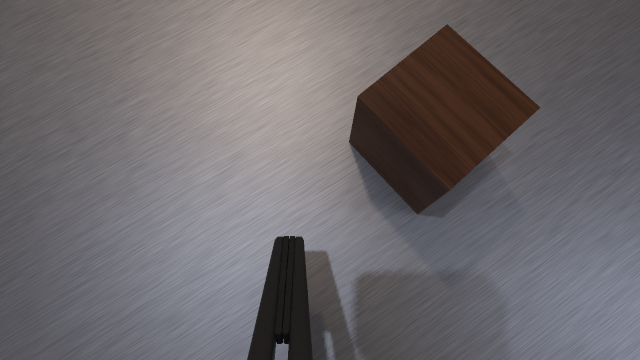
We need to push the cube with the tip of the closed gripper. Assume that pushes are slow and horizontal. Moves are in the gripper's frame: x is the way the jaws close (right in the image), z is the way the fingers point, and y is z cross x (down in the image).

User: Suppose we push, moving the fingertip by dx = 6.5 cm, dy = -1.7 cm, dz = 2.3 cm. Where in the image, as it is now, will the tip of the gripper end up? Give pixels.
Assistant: (481, 156)

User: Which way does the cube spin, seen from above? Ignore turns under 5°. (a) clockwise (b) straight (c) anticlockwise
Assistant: c
